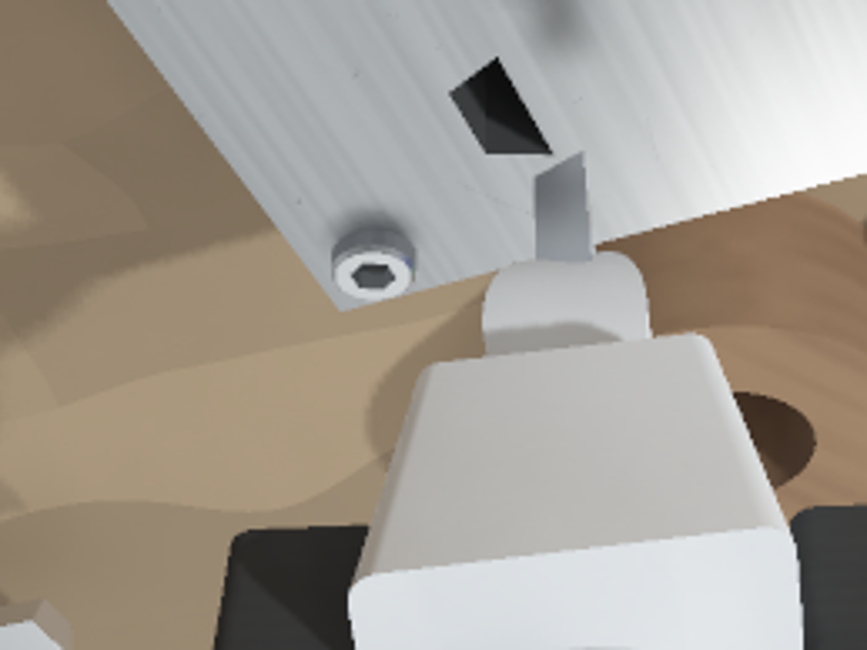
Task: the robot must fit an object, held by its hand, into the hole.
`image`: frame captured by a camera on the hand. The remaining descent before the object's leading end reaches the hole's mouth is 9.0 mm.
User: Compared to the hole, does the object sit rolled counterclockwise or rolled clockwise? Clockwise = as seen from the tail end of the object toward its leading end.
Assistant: clockwise
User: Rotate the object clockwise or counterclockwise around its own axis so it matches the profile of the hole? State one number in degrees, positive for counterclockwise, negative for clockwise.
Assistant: 15.2
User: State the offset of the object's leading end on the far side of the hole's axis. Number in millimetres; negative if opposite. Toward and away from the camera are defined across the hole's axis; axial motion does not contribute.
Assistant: 1
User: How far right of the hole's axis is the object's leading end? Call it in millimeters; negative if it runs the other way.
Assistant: 5
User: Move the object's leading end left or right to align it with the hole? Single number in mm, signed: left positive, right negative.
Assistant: 5
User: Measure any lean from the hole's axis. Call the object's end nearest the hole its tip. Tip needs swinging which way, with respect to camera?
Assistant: Toward the camera.
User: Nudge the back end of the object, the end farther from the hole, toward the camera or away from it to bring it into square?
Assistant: Away from it
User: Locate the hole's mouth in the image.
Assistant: (496, 115)
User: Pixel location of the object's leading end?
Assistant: (564, 211)
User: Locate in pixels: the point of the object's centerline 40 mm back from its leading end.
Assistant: (585, 579)
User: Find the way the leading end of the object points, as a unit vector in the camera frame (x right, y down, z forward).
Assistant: [-0.08, -0.39, 0.92]
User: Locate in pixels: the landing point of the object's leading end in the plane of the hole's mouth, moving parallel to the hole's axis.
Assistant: (561, 119)
